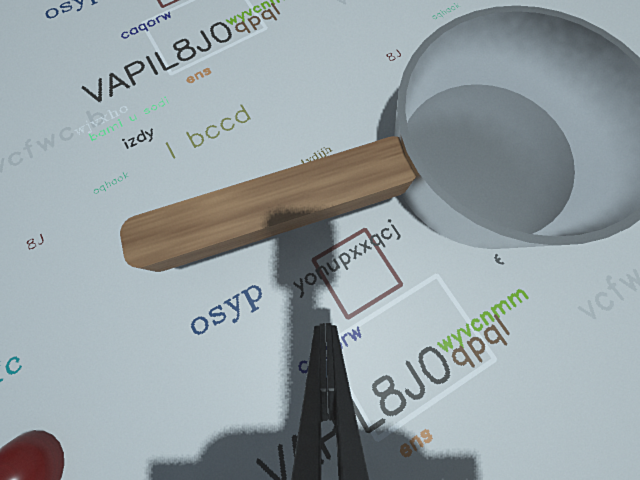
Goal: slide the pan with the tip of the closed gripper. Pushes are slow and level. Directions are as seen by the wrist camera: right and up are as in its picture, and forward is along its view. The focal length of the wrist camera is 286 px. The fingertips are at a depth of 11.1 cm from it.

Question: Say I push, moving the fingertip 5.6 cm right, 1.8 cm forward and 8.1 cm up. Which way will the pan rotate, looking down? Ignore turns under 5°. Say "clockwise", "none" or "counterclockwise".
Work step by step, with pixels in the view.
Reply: The push goes from (325, 336) to (449, 144).
In the view, it goes mostly up.
The center of mass is at (477, 152). Projected to the push's height, it's at (493, 136).
The push's line passes left of the center of mass.
Pushing up, left of the center of mass, turns it clockwise.
Answer: clockwise

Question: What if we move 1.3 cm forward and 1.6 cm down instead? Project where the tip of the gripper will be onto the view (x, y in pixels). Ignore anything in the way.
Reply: (325, 363)
